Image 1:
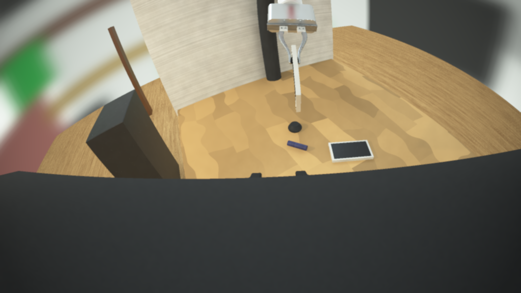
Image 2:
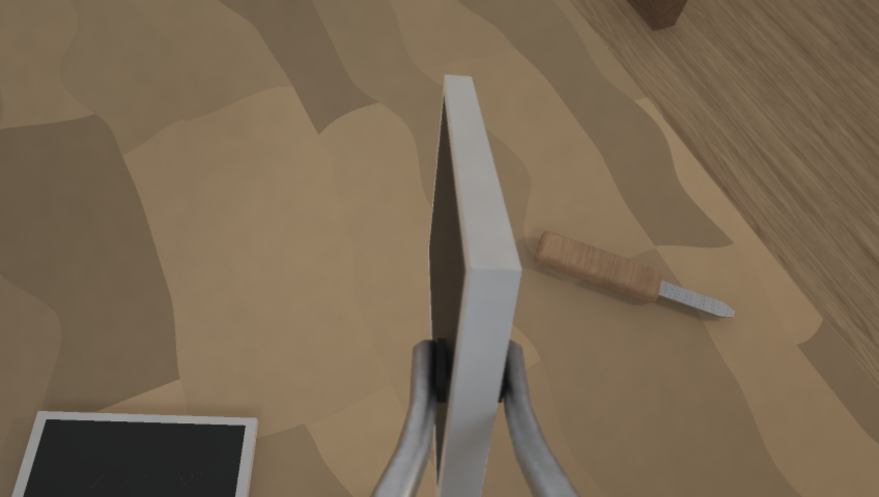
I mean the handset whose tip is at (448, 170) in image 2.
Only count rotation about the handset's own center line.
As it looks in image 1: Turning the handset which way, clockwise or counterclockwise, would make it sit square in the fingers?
clockwise
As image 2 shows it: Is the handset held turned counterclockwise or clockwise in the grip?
clockwise
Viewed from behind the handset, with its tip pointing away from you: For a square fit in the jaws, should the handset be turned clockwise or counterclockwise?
counterclockwise
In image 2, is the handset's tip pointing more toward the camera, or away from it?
away
